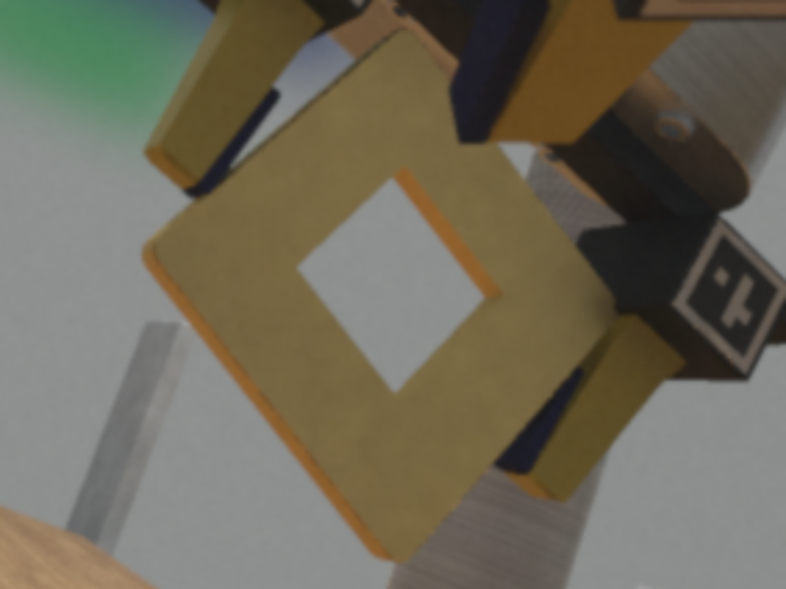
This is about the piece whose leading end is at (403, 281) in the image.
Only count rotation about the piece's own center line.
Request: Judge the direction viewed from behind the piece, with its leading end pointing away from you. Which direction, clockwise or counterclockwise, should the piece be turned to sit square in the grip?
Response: clockwise
